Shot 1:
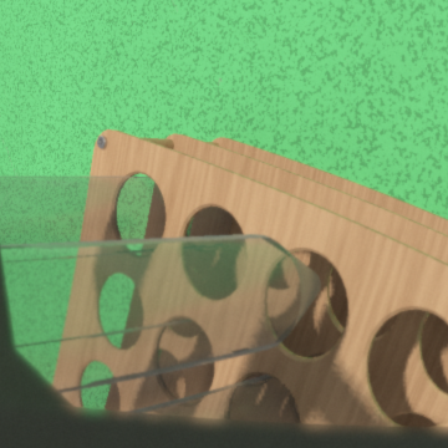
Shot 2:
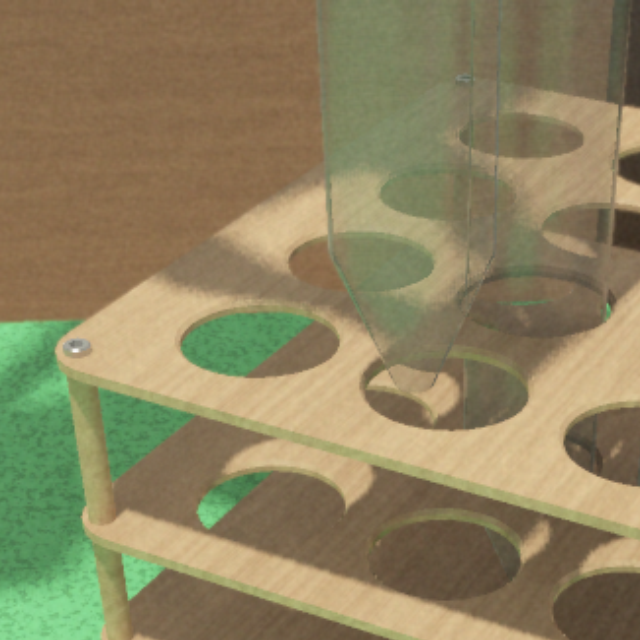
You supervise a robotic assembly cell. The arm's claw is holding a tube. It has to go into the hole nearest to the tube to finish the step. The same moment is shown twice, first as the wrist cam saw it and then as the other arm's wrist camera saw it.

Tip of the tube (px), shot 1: [310, 284]
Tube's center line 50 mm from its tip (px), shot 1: [173, 303]
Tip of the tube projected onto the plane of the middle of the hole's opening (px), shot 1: [317, 283]
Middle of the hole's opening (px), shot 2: [447, 385]
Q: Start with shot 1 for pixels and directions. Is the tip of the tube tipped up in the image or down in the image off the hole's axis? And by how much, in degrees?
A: Down, 1°
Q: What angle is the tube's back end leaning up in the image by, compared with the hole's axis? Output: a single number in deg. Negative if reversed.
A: 1
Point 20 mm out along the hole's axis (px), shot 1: [256, 314]
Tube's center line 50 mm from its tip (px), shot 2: [410, 70]
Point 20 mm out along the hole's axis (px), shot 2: [448, 272]
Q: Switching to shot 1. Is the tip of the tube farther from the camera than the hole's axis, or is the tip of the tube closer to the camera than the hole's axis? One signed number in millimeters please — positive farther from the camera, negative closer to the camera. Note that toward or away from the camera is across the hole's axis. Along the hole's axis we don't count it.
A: -5.9
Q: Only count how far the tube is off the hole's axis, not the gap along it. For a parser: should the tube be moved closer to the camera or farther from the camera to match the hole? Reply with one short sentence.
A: It should be moved farther from the camera.
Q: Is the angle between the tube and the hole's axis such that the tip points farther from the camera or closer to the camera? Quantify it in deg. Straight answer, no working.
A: Farther, 1°
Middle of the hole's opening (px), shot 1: [302, 305]
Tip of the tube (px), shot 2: [414, 383]
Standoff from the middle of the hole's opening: 3.3 mm
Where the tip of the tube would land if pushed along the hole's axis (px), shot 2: [414, 401]
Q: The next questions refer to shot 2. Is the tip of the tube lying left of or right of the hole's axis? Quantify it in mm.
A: Left, 5.4 mm
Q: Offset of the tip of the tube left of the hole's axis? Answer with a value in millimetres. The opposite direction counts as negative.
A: 5.4
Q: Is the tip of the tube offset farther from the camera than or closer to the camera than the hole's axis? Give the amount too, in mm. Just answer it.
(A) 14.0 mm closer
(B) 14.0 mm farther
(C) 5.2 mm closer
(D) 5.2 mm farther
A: C
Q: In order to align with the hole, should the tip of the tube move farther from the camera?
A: Yes
